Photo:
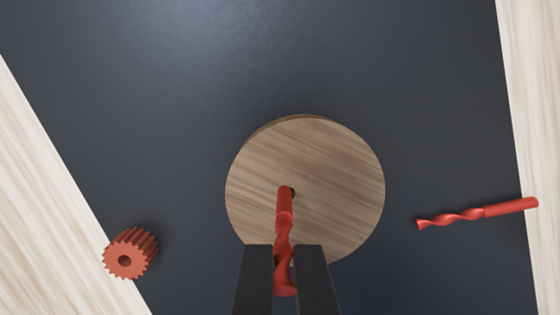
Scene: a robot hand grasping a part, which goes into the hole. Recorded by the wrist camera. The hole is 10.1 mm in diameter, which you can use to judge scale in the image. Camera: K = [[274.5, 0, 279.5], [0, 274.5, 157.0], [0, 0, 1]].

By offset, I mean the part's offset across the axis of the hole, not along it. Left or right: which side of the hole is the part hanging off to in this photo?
left
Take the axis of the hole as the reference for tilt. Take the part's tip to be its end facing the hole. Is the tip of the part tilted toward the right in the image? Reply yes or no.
yes
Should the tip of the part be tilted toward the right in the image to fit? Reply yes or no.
no
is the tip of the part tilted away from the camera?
yes
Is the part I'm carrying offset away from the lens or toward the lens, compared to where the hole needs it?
It's offset toward the lens.
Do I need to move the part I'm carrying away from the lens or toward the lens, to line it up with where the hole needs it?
I need to move it away from the lens.
